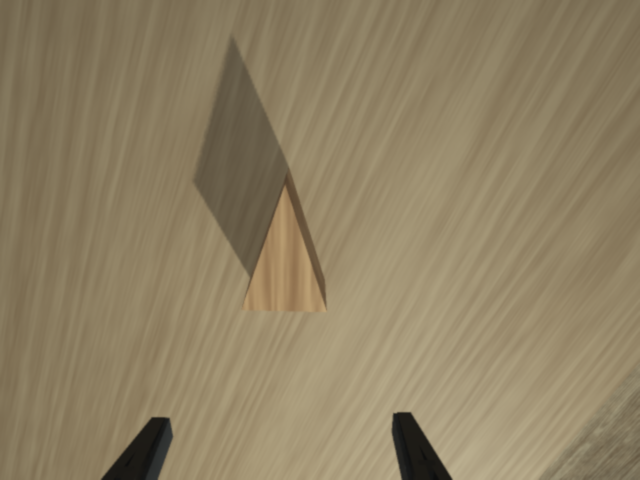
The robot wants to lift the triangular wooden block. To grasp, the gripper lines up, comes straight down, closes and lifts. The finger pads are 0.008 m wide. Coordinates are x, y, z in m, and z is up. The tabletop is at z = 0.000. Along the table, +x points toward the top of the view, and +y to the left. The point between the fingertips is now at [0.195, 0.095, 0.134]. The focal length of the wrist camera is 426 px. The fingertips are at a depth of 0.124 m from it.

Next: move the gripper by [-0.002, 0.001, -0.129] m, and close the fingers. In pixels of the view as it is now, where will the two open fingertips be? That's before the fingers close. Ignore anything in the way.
[238, 248] and [350, 247]

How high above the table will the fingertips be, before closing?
0.005 m

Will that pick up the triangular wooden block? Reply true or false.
true

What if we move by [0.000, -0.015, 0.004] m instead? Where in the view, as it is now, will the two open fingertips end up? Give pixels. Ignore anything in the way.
[220, 436] and [446, 431]

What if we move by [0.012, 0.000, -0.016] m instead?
[181, 358] and [385, 354]
